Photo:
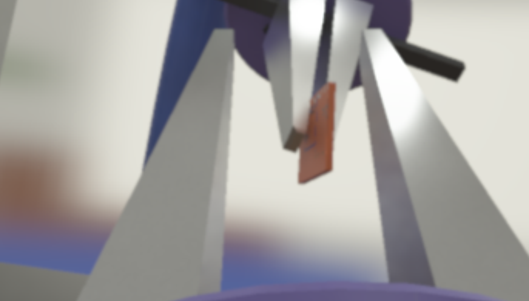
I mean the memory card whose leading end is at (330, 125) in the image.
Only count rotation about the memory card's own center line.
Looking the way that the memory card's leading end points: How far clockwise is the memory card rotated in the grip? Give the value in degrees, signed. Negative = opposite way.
11.8
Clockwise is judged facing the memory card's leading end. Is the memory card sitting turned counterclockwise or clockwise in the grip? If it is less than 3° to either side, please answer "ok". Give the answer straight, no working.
Counterclockwise
